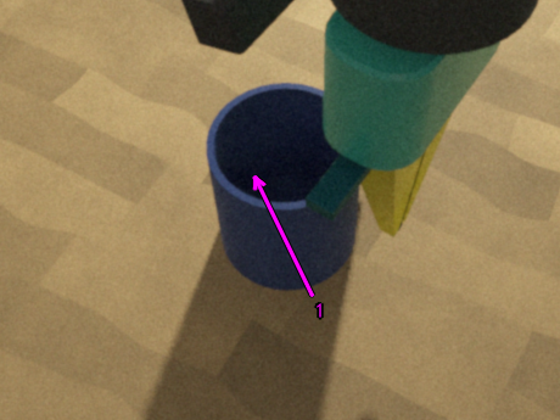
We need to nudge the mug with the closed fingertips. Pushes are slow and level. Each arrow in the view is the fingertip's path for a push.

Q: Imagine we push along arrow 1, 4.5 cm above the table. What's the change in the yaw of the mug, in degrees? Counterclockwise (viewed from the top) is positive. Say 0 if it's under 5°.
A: -31

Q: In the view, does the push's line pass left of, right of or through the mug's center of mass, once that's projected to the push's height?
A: Left of it

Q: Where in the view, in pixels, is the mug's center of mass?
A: (295, 188)
